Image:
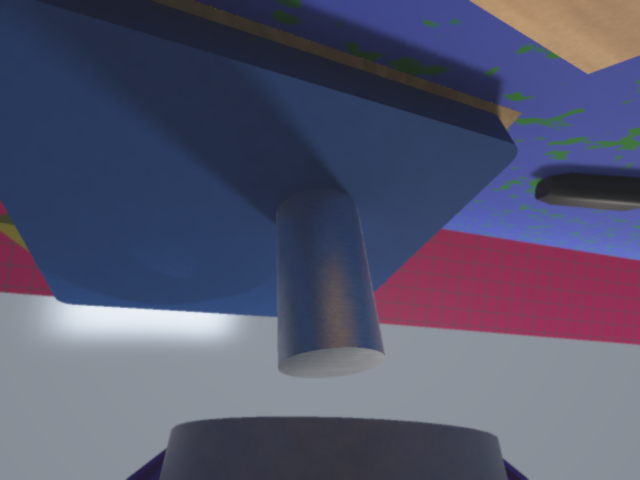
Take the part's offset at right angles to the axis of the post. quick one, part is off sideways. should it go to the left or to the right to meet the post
to the right
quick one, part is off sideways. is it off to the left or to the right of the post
to the left
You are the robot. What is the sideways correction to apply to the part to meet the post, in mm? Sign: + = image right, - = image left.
+1.4 mm
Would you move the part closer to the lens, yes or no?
Yes
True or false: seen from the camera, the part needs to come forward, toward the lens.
True
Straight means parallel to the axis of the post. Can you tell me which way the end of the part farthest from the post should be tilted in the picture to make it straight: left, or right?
Right
